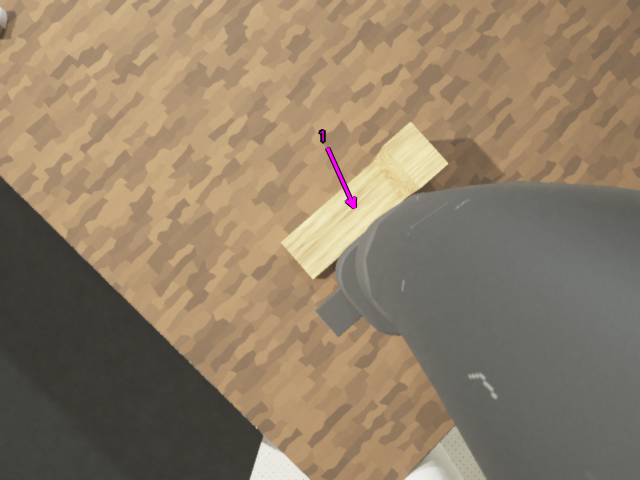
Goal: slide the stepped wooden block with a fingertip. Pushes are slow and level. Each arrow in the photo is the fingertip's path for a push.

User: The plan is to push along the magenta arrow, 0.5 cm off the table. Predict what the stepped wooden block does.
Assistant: It slides, and turns counterclockwise by about 25° (seen from above).
